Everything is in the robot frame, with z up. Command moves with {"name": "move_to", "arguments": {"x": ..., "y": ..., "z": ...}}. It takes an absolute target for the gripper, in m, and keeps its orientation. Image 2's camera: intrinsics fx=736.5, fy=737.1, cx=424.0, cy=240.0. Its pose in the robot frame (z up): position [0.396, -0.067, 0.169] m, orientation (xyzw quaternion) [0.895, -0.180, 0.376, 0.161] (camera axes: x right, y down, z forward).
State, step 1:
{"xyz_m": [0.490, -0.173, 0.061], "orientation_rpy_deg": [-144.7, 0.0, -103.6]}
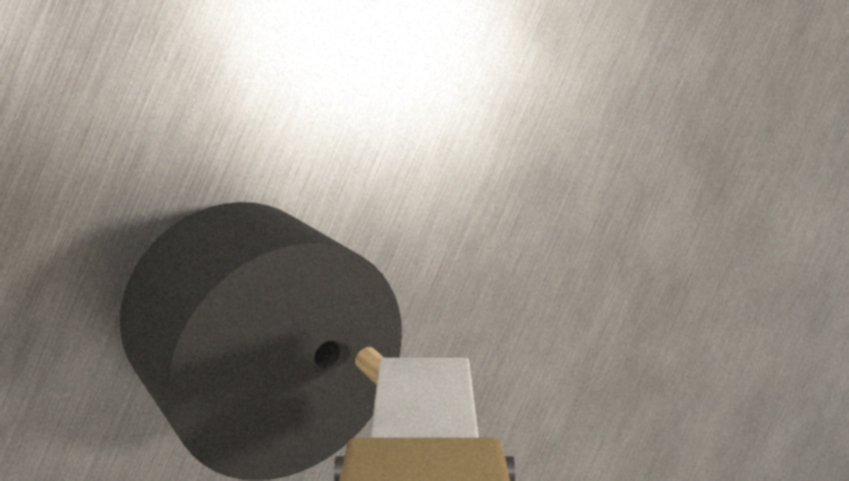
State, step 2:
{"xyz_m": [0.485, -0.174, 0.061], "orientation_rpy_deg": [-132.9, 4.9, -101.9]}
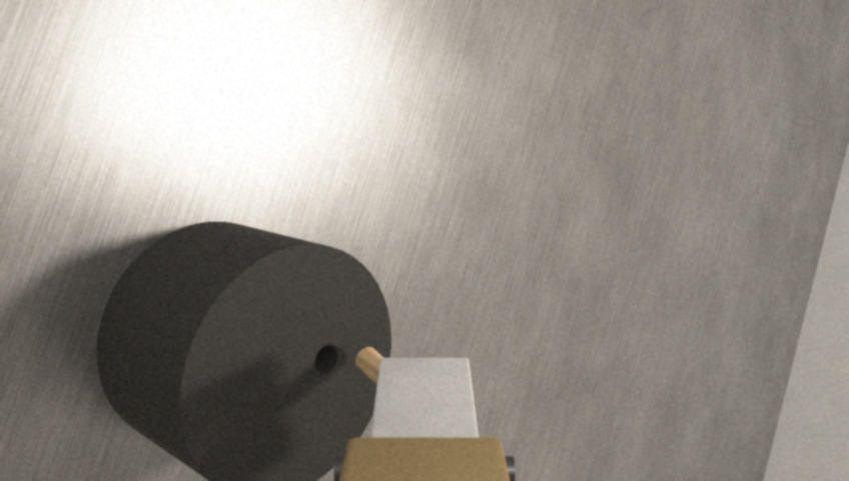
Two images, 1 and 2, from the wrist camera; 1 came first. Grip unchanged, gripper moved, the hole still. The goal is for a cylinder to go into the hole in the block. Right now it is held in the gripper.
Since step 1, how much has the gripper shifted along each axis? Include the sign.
[-0.005, -0.001, 0.000]
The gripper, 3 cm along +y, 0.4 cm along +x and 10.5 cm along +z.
{"name": "move_to", "arguments": {"x": 0.489, "y": -0.144, "z": 0.166}}
